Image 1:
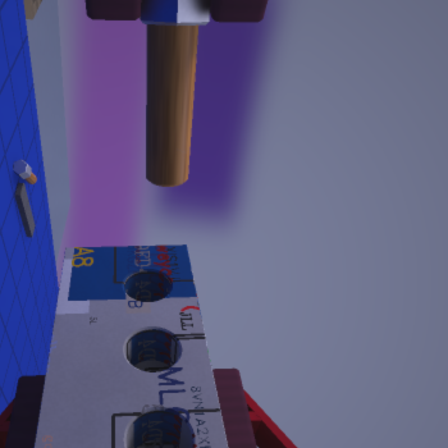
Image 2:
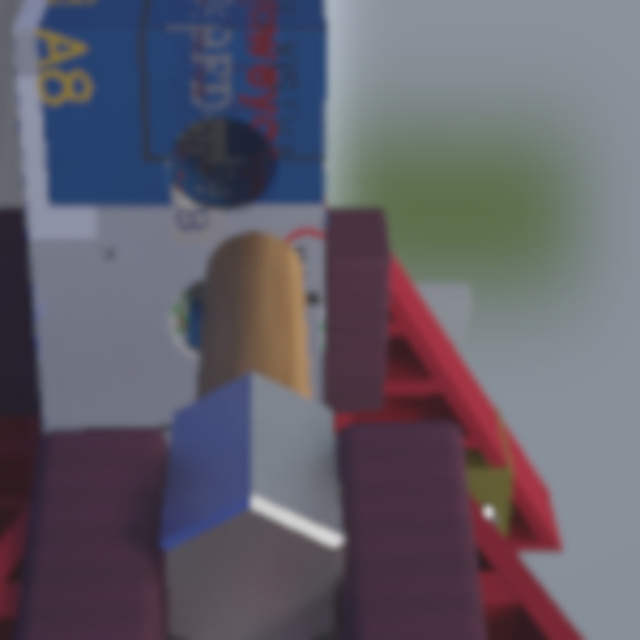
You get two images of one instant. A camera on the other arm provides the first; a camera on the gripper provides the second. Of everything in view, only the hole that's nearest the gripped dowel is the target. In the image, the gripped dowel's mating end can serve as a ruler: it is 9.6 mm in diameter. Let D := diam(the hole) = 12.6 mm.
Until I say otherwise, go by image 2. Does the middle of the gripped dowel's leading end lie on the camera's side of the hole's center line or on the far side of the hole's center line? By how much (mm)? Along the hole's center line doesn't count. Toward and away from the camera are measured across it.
camera's side, 3.7 mm

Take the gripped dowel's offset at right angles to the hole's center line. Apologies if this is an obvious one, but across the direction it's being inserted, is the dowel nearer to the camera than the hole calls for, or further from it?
nearer

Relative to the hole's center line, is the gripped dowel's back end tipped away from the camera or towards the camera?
towards

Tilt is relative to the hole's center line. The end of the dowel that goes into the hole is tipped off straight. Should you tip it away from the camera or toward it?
toward

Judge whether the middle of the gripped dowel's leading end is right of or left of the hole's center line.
right
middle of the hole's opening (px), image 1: x=147, y=284
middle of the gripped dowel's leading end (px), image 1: x=166, y=179
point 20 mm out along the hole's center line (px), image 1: x=148, y=221
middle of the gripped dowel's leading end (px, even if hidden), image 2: x=254, y=272
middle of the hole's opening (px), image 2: x=220, y=166
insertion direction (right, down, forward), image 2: [-0.05, -0.39, 0.92]
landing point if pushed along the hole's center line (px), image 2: x=256, y=140
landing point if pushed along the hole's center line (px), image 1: x=162, y=275
